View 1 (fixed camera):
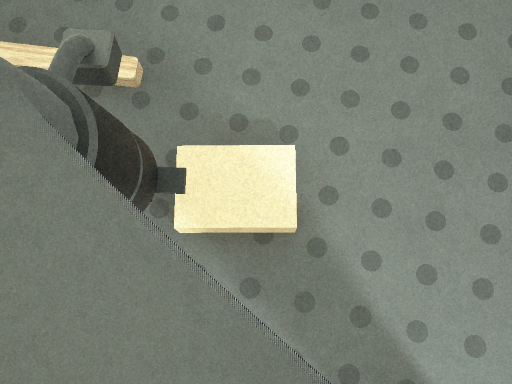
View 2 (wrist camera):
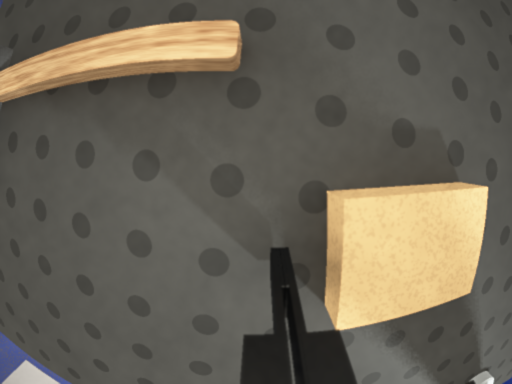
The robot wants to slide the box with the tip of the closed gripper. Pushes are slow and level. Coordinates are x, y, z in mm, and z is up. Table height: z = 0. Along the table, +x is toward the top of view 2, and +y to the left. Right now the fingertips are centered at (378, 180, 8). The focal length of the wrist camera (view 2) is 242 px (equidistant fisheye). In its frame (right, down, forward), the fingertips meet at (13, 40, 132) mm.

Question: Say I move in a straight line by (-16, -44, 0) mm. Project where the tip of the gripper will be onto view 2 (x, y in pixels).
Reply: (349, 282)

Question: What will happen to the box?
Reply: It slides, and turns counterclockwise by about 10° (seen from above).

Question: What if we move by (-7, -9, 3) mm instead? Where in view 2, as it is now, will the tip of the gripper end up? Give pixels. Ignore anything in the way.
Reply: (294, 274)

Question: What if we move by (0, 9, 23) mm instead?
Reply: (263, 281)

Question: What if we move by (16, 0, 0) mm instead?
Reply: (279, 234)

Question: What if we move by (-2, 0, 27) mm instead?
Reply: (282, 288)
